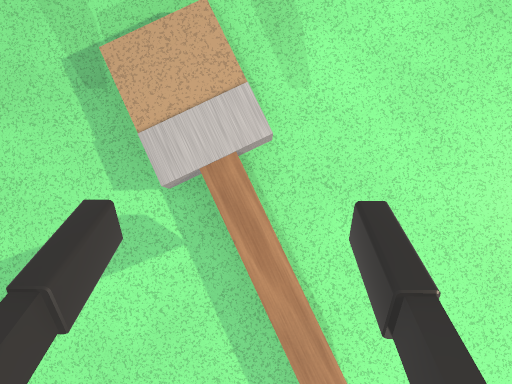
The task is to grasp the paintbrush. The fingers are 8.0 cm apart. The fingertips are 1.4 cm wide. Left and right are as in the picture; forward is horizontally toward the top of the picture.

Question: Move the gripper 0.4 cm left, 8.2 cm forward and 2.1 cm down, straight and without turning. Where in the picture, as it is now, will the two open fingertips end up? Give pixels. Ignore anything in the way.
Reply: [136, 27] and [324, 26]

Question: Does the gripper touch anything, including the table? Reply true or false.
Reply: false

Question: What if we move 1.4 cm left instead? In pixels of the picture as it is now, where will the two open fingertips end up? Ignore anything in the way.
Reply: [78, 220] and [309, 221]

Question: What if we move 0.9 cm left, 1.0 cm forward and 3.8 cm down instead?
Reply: [134, 197] and [308, 198]
